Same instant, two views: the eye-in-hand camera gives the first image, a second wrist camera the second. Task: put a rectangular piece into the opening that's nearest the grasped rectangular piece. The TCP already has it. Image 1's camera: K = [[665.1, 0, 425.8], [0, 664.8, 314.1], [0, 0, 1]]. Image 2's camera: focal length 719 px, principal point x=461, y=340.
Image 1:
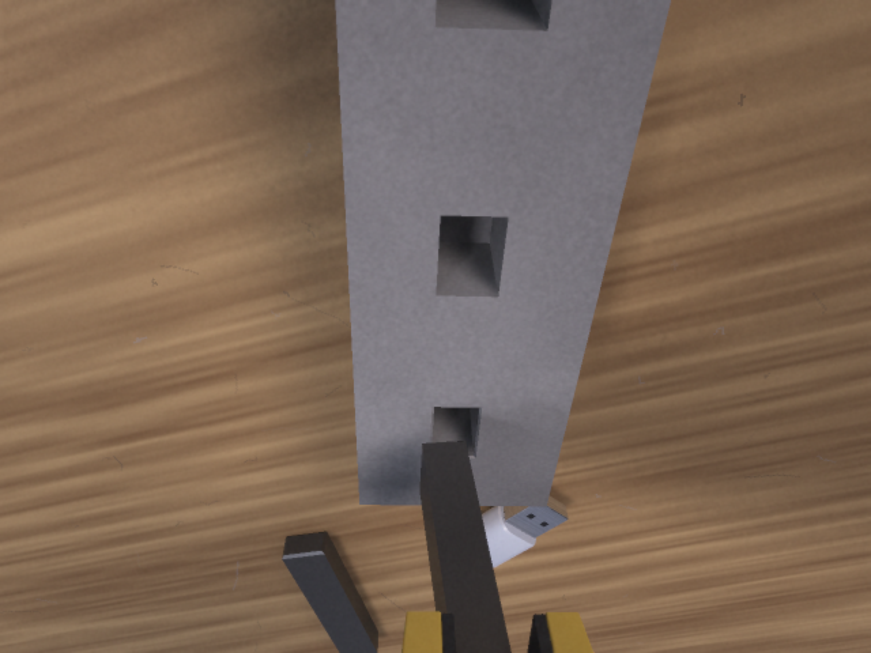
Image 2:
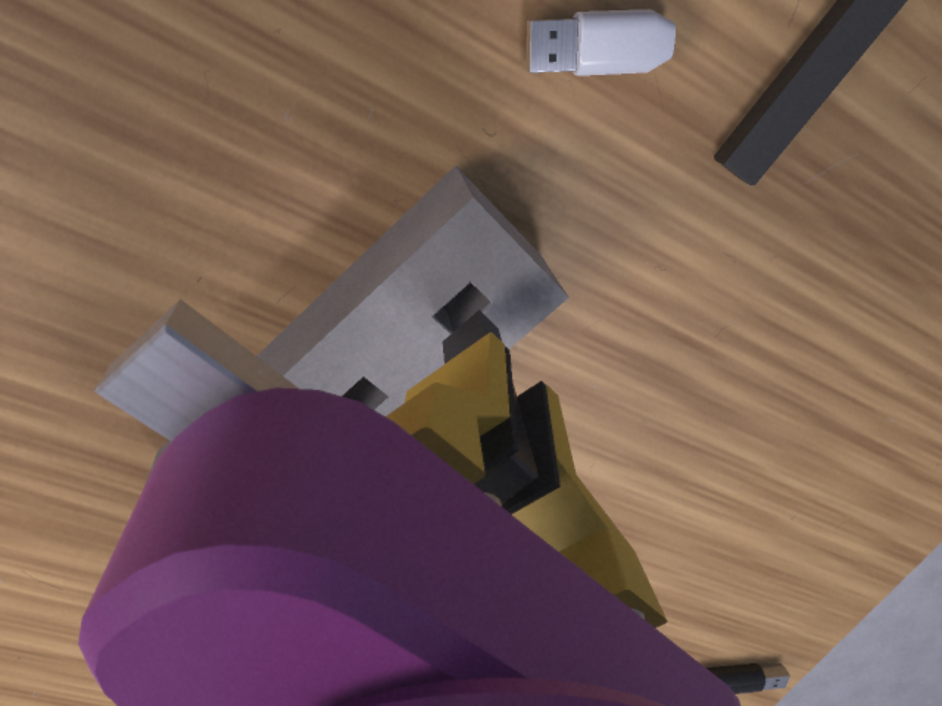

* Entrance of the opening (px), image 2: x=462, y=309
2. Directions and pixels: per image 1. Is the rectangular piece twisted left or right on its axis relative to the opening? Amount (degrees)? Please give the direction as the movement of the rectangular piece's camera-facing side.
0°
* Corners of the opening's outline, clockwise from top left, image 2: x=433, y=316, x=470, y=282, x=491, y=302, x=454, y=335
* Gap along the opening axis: 7.8 mm
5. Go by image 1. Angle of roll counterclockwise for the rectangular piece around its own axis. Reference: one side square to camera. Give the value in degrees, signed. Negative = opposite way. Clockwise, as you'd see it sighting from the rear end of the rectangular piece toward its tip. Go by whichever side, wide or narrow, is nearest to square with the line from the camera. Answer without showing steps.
-9
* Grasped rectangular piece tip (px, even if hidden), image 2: x=470, y=334
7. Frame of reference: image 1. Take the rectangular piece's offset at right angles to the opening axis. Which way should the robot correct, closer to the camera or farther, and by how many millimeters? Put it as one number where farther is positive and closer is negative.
+1.6 mm
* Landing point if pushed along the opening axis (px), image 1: x=440, y=428
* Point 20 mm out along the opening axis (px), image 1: x=460, y=532
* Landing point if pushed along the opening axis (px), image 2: x=465, y=319
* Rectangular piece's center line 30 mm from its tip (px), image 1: x=471, y=640
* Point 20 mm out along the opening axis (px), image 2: x=475, y=347
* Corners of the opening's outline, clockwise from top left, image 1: x=434, y=408, x=479, y=409, x=473, y=457, x=431, y=456
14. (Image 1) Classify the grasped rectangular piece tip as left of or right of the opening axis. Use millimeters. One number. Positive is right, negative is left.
-2.6
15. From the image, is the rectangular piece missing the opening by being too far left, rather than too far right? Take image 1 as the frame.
Yes
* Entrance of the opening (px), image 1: x=454, y=433
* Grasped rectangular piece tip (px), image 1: x=441, y=463
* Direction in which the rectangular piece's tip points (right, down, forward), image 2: [-0.06, -0.42, 0.91]
